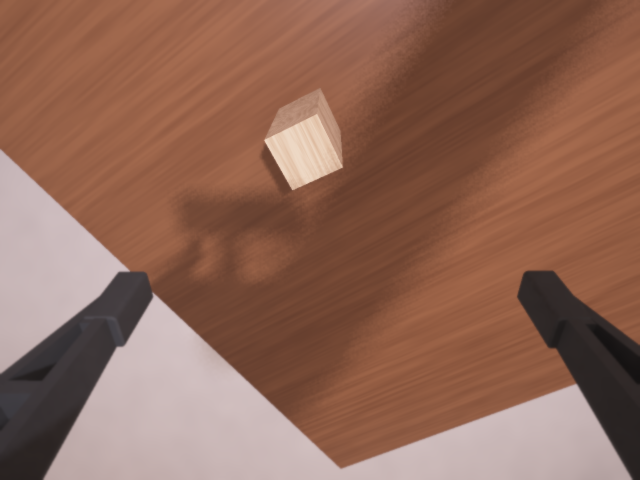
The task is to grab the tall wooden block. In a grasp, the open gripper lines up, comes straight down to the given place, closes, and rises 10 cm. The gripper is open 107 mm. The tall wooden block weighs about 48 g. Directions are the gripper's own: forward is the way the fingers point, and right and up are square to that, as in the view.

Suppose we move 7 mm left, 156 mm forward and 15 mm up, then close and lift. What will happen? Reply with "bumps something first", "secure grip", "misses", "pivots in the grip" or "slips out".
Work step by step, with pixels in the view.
Open fingertips: (231, 110) and (411, 108)
Their height above the table: 46 mm
Way in: clear.
The fingers overlap it by 29 mm from their tips.
They meet a corner or a slope.
That's too steep for friction to hold.
Answer: slips out
